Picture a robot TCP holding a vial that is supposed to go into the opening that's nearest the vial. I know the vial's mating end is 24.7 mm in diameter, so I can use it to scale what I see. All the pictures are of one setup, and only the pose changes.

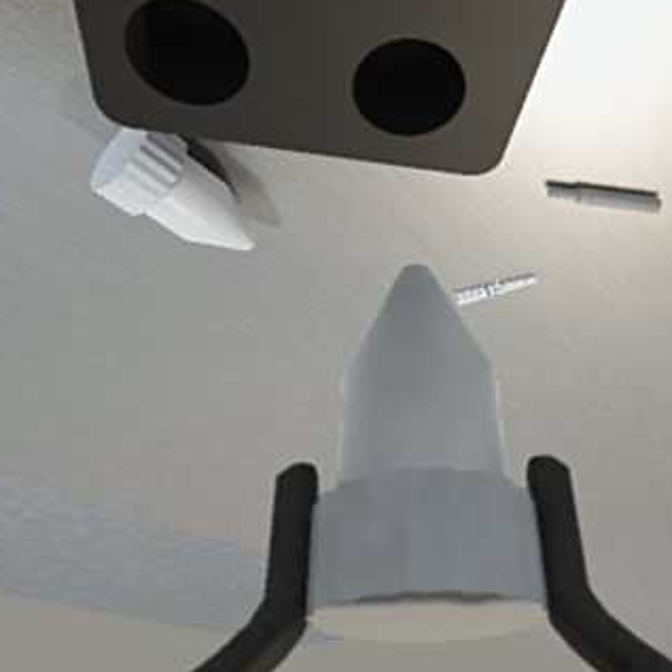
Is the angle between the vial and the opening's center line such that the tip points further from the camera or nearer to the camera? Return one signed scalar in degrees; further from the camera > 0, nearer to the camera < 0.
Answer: 0.0

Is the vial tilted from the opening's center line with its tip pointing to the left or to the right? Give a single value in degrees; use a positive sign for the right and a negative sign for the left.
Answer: 0.0
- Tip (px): x=415, y=275

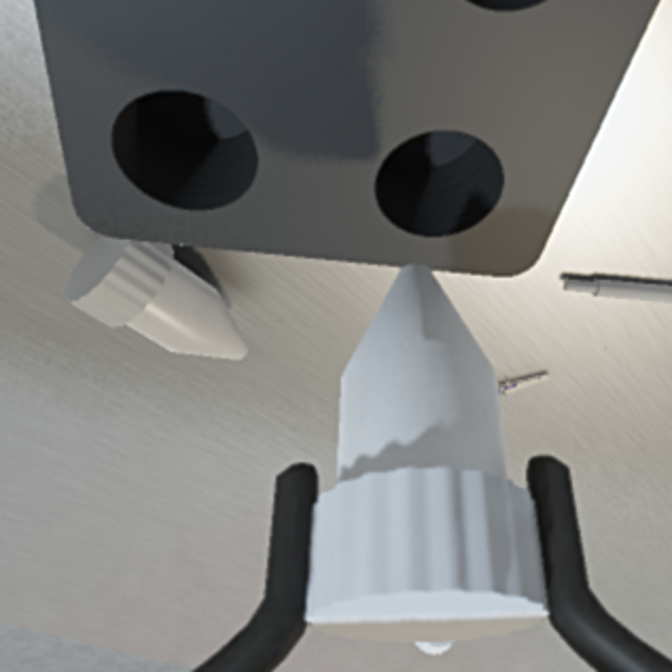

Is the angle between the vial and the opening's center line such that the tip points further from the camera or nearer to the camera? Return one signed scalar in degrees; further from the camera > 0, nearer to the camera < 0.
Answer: -6.5

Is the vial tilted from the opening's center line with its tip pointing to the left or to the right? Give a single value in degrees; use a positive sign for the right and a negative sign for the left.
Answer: +3.9
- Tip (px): x=415, y=275

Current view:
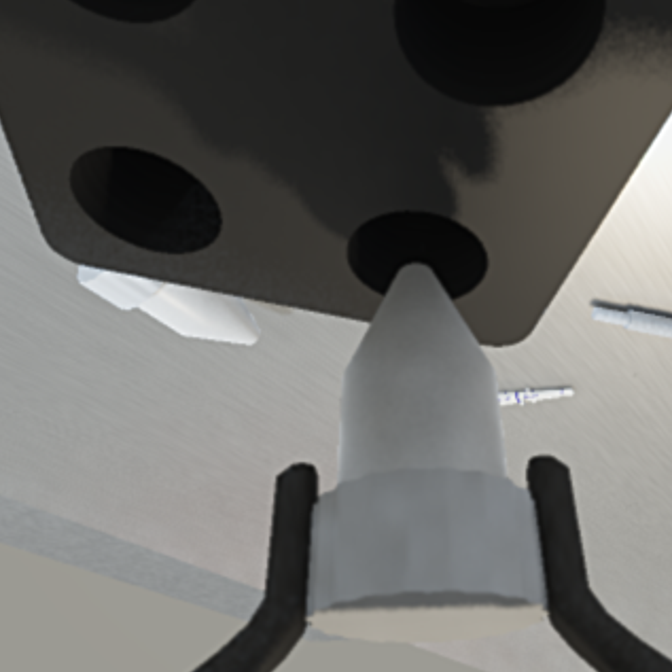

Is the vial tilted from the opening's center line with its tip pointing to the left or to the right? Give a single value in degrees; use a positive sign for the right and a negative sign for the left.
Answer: -7.0
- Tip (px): x=415, y=275

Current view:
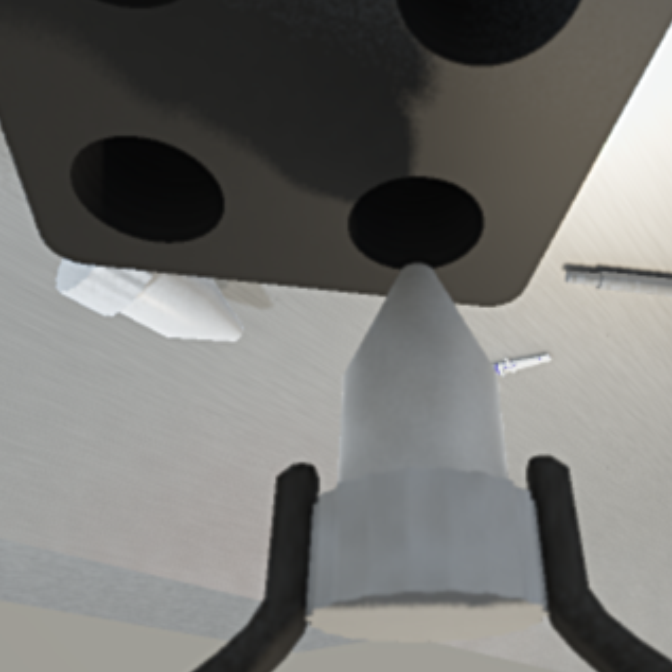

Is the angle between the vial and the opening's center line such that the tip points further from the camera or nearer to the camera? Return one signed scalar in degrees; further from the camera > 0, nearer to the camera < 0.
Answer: 0.0

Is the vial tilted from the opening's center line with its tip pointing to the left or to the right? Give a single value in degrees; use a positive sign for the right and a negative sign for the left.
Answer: +0.3
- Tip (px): x=416, y=275

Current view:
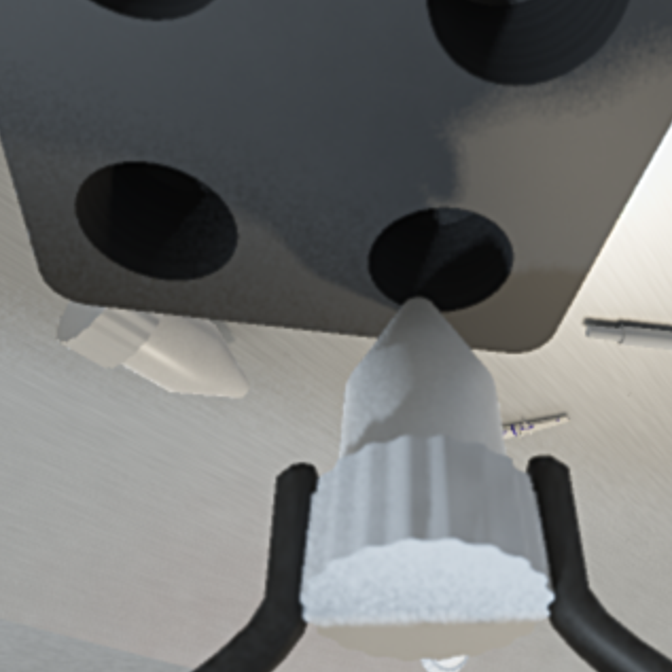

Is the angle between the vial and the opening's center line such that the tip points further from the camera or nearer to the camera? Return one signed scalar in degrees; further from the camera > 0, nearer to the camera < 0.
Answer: +8.2

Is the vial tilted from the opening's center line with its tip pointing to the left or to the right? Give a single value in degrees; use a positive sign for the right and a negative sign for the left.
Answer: 0.0
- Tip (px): x=418, y=310

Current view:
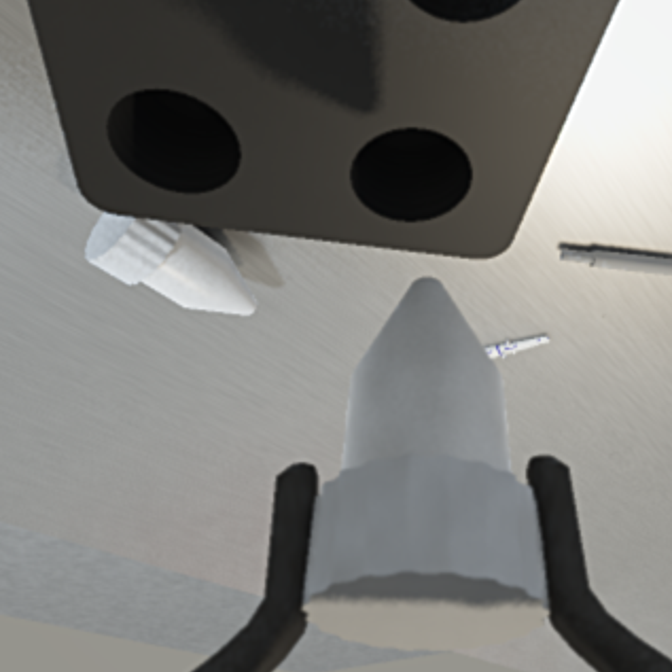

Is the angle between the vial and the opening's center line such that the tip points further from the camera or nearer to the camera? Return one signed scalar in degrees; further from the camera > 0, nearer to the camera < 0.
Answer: +3.8

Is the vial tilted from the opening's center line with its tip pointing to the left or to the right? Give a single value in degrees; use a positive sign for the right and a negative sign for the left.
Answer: +1.6
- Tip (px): x=427, y=288

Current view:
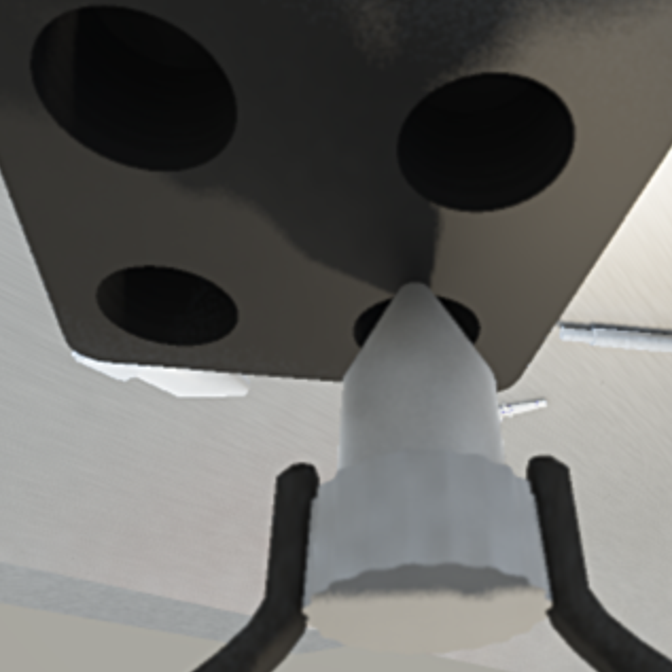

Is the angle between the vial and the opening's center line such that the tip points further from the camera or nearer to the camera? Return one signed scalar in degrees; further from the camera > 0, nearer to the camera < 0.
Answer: +8.1

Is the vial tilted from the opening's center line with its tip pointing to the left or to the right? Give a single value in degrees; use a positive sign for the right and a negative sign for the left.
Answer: -0.3
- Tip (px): x=414, y=294

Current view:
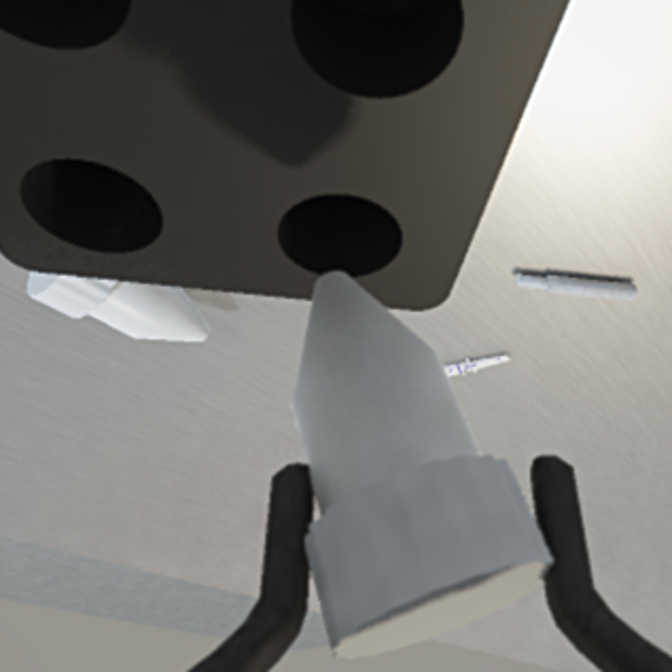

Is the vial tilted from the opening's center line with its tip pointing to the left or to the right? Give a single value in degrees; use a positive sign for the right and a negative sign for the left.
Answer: -17.6
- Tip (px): x=332, y=283
